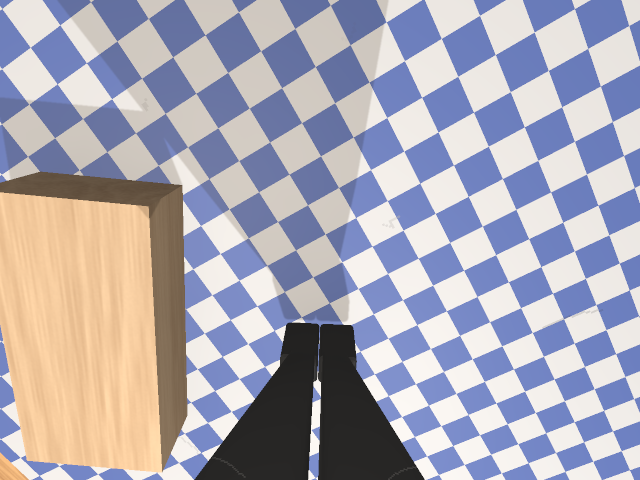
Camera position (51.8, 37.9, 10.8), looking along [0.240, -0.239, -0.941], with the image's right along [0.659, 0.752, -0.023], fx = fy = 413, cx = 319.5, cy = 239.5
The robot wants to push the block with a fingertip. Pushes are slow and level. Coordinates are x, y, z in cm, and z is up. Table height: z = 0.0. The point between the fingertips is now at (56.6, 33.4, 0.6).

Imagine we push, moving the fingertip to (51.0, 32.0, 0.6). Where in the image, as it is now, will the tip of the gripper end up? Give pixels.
(139, 223)

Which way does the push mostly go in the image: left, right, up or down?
left

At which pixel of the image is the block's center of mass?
(102, 326)

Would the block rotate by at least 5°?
Yes

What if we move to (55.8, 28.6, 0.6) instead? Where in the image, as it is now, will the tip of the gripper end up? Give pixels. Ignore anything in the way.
(186, 403)

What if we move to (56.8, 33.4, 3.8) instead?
(321, 423)

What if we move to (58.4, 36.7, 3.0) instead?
(480, 363)

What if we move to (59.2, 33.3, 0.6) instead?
(374, 395)
